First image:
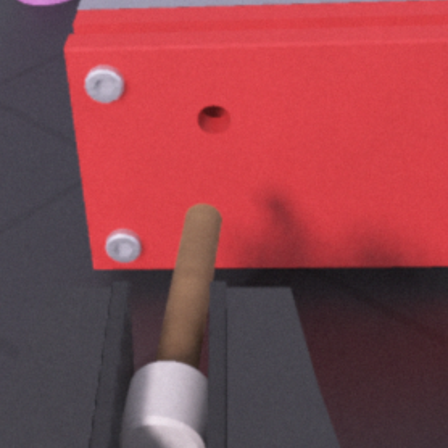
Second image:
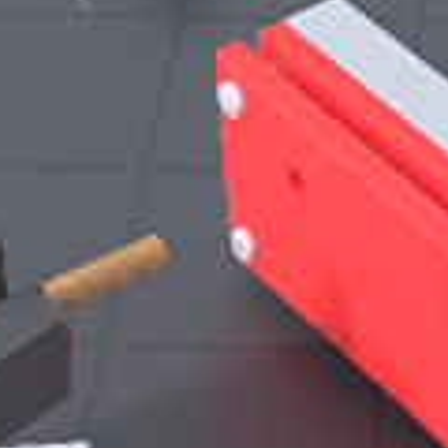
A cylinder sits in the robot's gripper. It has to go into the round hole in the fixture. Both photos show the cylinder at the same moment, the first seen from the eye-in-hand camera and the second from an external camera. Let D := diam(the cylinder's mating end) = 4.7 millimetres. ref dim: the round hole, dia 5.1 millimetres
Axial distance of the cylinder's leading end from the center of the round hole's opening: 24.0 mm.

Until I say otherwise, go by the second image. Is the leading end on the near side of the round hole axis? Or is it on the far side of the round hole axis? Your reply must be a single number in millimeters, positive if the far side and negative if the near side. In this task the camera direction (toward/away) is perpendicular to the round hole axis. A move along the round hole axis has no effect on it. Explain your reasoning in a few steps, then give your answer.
The second image: leading end at (160, 249), round hole at (297, 183)
The first image: leading end at (203, 218), round hole at (214, 119)
Let g be the gap along the axis, d the offset away from the second image's camera, and s the offset downward in the second image
s ≈ 0.0 mm
In the second image it looks 21.9 mm out along the axis: 0.91 g + 0.41 d = 21.9
In the first image it looks 0.0 mm across the axis (right is positive): -0.61 d + 0.79 s = 0.0
Solving: g = 24.1 mm, d = 0.0 mm
So: 0.0

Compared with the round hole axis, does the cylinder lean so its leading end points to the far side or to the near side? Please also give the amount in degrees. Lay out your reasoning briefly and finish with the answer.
Leading end at (160, 249)
10 mm back along its center line: (98, 277)
If it were straight, that would be at (100, 278)
The difference has a component of 1.0 px to the far side
At about 2.44 px/mm, that's 1.0 / 2.44 = 0.4 mm
Its rear end leans asin(0.4 / 10) = 2° that way, so its leading end points to the near side
So: Near side, 2 degrees
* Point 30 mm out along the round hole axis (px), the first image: (201, 248)
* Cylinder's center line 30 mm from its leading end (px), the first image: (170, 397)
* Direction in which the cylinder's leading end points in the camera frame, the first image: [0.11, -0.46, 0.88]
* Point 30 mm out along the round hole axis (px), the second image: (124, 267)
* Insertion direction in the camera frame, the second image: [0.73, -0.37, 0.58]
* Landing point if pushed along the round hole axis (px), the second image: (297, 183)
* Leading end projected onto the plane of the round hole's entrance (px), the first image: (213, 119)

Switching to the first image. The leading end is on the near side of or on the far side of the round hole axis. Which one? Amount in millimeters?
0.0 mm
